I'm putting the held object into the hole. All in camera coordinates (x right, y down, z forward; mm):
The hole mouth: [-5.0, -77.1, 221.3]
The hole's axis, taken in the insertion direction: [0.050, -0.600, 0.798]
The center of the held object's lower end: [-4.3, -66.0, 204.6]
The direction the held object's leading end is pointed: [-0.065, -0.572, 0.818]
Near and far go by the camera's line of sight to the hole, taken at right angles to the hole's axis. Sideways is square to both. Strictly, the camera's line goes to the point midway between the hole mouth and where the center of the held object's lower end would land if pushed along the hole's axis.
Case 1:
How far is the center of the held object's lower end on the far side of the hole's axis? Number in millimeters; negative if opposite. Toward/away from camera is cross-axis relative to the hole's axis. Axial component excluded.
-1.5
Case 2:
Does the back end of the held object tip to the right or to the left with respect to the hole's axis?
Right
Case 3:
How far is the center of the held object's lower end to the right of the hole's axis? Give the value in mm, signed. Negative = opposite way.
1.4
